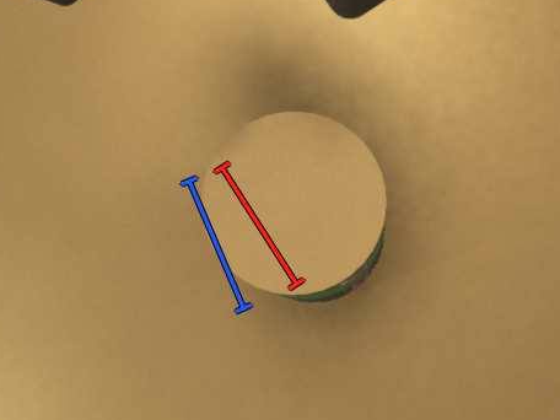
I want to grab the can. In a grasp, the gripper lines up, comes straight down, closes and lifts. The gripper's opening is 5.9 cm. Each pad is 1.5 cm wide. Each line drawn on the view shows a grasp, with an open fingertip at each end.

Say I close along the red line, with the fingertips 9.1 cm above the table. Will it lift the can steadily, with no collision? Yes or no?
No
